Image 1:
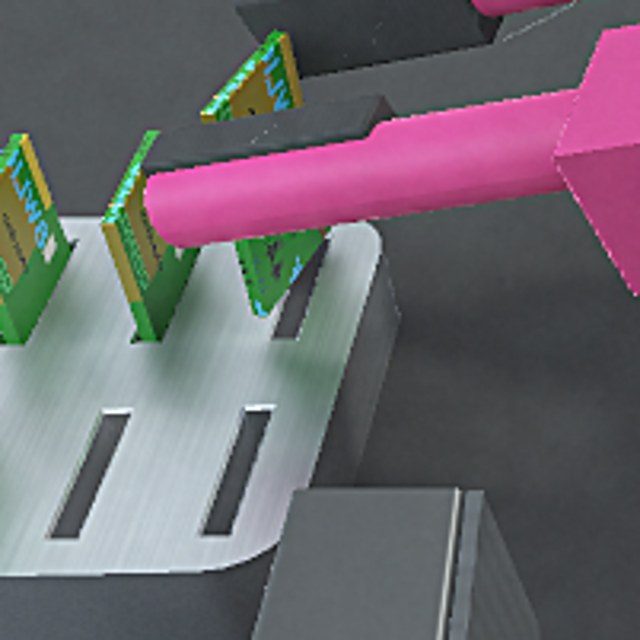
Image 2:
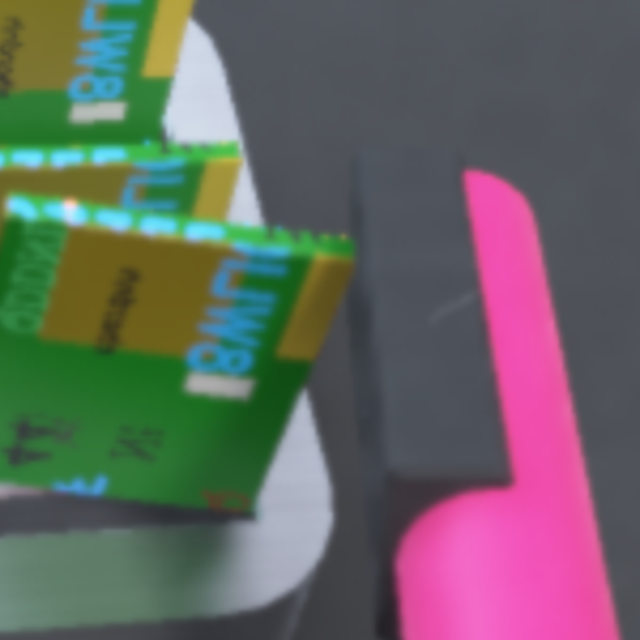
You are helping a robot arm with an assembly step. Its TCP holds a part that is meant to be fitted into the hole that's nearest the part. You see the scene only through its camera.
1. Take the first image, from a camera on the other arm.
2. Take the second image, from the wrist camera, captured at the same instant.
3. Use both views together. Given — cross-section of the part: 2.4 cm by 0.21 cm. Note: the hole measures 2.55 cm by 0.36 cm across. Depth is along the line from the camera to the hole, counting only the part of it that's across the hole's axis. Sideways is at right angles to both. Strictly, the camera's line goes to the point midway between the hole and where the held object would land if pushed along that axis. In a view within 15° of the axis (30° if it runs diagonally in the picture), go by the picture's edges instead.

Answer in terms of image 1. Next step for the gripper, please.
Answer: Twist the part 11° counterclockwise, as seen from its tail end. Then slide it straight in.
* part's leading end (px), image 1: (294, 271)
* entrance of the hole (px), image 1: (301, 285)
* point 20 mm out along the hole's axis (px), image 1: (267, 167)
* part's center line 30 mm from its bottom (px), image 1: (248, 84)
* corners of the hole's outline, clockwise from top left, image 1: (306, 236), (330, 235), (295, 337), (269, 337)
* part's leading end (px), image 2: (97, 485)
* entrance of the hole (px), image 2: (93, 507)
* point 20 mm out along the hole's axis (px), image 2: (133, 352)
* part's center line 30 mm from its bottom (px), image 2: (177, 244)
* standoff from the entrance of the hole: 2 mm
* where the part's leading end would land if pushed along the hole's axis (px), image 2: (93, 502)
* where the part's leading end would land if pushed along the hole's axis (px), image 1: (298, 285)
